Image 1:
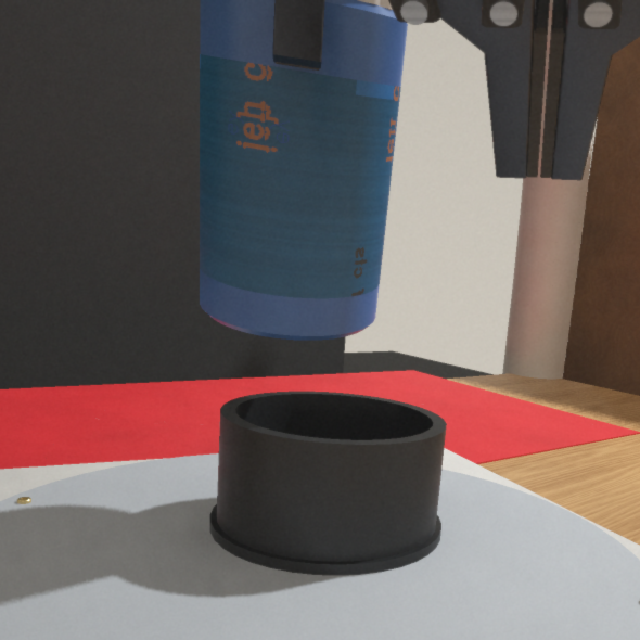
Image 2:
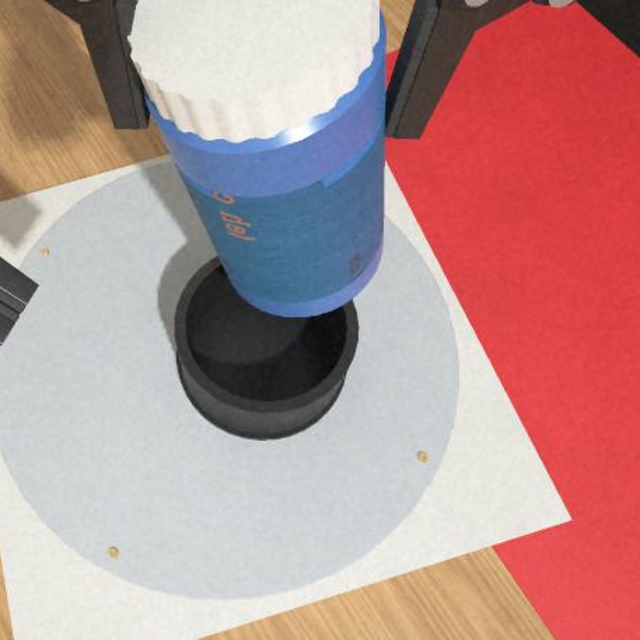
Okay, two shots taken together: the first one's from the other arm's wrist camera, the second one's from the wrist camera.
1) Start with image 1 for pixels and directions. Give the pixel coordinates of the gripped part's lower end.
(289, 312)
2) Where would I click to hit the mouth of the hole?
(336, 414)
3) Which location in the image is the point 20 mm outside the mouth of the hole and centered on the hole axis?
(340, 354)
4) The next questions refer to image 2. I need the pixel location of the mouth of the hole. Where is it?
(265, 323)
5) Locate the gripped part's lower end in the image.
(301, 248)
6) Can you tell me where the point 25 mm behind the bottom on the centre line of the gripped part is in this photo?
(292, 209)
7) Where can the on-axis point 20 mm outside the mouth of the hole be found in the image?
(268, 302)
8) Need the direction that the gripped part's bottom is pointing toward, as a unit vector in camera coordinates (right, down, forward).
[0.28, 0.38, 0.88]
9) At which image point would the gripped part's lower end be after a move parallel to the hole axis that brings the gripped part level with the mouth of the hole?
(293, 286)
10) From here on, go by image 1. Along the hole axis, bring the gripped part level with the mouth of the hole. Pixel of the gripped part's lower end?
(284, 404)
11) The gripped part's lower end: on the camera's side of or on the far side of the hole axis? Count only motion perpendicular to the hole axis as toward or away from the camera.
far side
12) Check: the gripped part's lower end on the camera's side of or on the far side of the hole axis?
far side
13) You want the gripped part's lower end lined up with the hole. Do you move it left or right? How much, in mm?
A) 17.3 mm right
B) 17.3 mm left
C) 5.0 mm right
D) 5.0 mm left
A
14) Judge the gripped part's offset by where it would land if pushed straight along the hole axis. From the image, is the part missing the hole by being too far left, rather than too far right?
Yes
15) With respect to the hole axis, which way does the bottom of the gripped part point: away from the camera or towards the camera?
away
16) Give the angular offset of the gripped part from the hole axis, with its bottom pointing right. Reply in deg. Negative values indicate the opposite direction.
0
